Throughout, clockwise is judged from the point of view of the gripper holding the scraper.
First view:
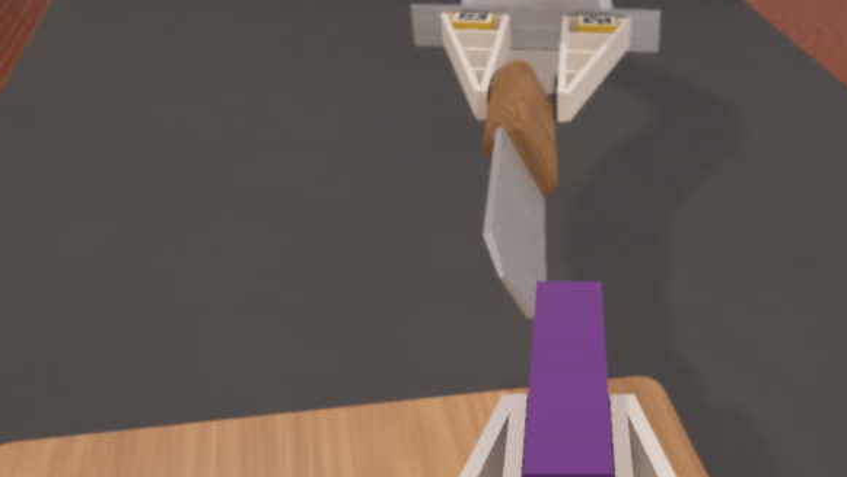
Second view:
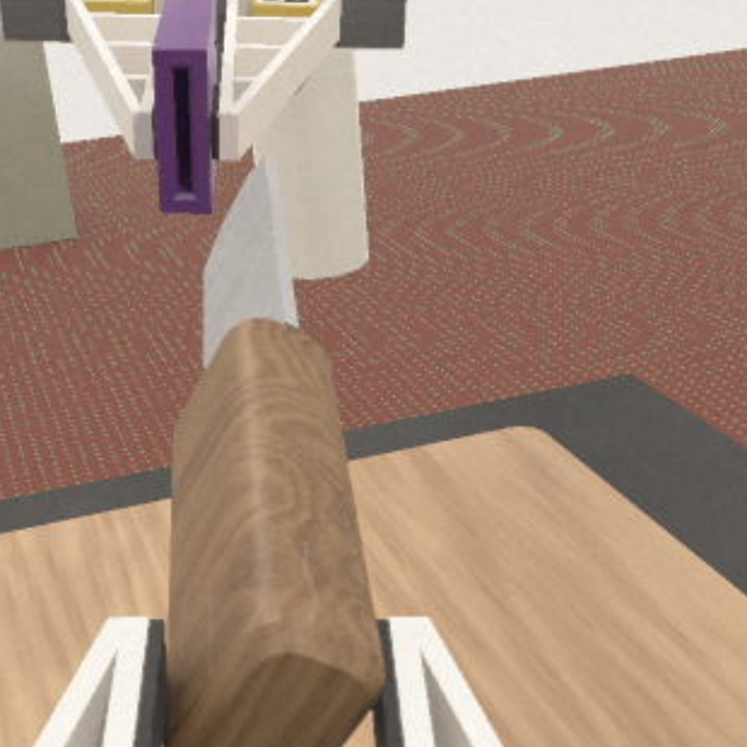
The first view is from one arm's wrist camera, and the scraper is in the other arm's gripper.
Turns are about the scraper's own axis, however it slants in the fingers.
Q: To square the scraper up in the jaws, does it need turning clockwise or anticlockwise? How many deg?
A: Anticlockwise, 27.9°
